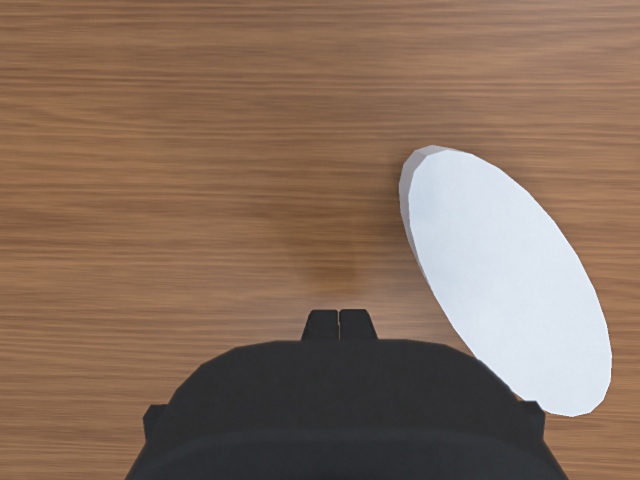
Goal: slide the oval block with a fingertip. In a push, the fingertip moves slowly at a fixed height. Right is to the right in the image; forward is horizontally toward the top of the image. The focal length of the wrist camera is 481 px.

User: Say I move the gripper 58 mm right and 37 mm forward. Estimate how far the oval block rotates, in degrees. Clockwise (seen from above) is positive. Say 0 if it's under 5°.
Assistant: 42

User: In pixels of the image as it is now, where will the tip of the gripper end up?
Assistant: (514, 224)

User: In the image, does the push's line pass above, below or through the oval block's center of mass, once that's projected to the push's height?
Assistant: Above it

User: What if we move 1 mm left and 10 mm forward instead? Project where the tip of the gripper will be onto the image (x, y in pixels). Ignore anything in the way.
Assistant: (337, 297)

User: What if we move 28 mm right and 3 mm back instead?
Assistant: (417, 333)
